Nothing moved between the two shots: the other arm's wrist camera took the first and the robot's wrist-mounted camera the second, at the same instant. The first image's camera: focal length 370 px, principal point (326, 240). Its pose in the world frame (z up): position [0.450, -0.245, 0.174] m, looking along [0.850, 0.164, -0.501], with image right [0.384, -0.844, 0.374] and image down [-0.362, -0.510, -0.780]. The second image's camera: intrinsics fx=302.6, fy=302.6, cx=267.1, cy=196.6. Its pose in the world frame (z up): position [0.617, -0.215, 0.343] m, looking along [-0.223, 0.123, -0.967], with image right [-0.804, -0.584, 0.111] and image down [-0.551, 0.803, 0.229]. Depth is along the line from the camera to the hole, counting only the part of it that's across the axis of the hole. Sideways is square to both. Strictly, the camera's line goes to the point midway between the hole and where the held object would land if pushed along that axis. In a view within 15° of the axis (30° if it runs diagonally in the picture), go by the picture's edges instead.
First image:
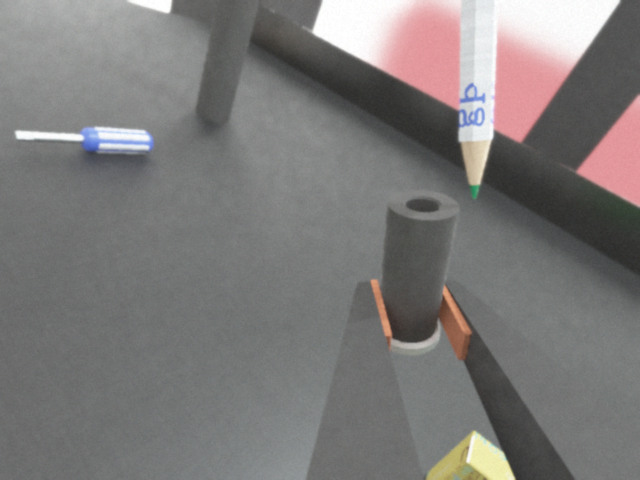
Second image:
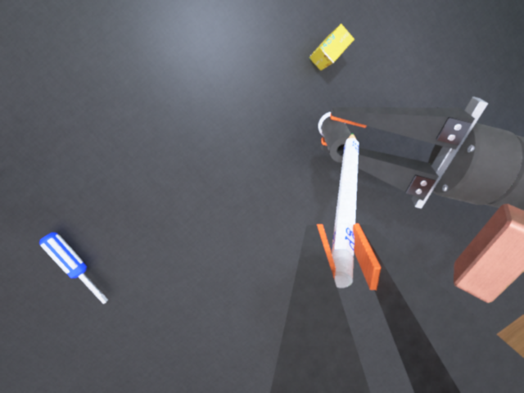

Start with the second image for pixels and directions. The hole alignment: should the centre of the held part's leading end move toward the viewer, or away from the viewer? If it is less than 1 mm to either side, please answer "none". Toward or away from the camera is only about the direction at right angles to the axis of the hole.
Away
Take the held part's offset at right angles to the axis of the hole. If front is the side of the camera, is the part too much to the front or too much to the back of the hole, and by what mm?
Too much to the front, 9 mm.
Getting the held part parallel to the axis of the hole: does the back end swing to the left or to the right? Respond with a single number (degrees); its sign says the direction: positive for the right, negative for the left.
+13
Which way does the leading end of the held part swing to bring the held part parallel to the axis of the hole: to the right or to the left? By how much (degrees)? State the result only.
13 degrees left
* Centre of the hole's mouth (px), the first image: (422, 203)
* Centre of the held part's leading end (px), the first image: (474, 198)
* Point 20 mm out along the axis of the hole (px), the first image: (433, 127)
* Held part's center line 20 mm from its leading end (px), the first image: (476, 118)
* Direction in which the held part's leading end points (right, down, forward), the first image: [0.09, 0.95, 0.29]
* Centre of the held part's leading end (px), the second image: (352, 133)
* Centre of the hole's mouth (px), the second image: (343, 150)
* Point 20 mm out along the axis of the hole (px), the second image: (350, 164)
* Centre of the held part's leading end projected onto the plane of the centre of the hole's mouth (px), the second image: (351, 132)
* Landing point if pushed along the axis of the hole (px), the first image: (472, 204)
